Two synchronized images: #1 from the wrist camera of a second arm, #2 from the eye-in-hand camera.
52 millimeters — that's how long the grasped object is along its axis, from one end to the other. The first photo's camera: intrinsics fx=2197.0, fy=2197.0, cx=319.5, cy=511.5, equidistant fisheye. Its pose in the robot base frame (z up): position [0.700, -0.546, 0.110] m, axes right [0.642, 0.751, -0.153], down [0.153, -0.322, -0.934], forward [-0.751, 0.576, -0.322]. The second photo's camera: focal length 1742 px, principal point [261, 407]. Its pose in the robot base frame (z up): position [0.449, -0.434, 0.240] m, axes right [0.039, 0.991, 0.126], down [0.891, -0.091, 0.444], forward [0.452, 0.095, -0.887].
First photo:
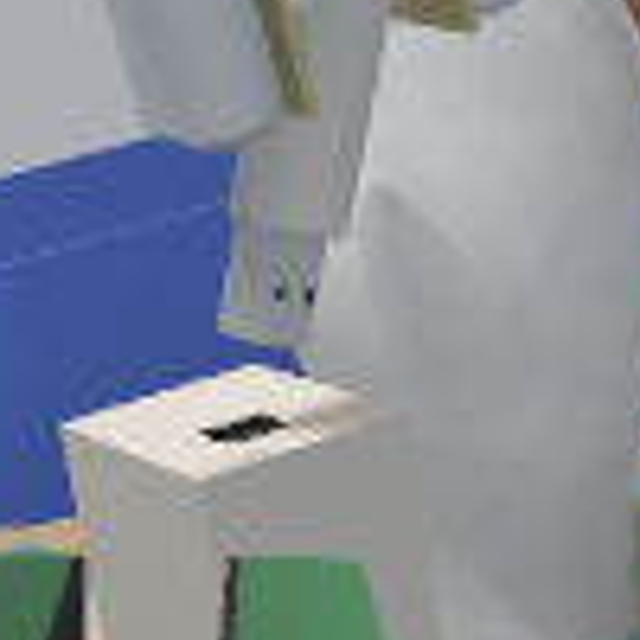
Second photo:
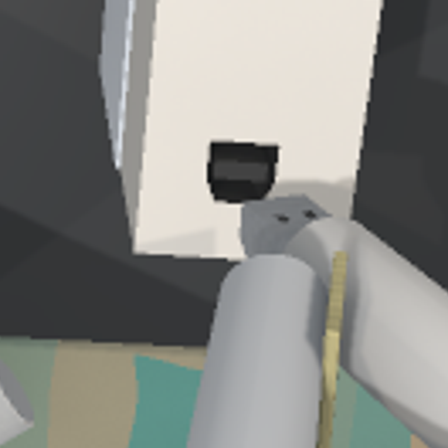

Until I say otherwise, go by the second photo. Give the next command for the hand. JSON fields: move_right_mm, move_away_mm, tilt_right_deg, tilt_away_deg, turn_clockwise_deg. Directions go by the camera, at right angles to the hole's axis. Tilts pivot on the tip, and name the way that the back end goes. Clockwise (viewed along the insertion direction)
{"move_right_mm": -1.0, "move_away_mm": -3.8, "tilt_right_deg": -18, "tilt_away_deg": -12, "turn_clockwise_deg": 3}
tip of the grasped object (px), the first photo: [265, 342]
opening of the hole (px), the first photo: [245, 429]
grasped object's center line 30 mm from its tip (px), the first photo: [318, 60]
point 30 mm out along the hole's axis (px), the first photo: [198, 155]
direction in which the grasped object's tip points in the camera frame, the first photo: [-0.18, 0.97, 0.18]
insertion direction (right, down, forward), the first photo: [0.15, 0.93, 0.32]
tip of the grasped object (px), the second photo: [269, 226]
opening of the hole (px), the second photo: [241, 173]
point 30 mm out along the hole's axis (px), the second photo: [274, 267]
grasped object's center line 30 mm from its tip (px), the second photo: [407, 342]
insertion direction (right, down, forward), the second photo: [-0.13, -0.44, 0.89]
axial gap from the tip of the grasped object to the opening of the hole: 9.5 mm
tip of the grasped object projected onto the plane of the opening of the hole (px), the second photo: [259, 198]
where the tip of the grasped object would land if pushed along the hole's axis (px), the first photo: [280, 427]
